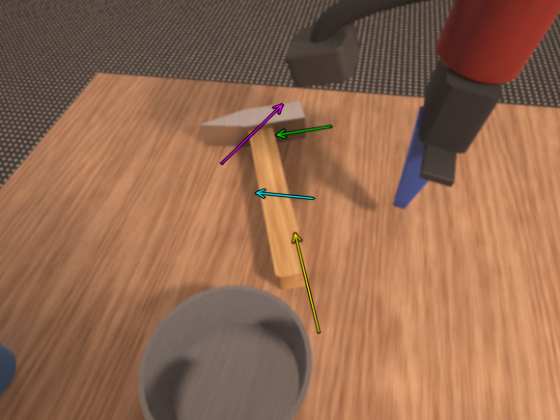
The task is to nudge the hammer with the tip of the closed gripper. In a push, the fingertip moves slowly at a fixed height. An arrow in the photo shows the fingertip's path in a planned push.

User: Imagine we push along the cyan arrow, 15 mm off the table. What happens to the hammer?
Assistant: It slides, and turns clockwise by about 20° (seen from above).
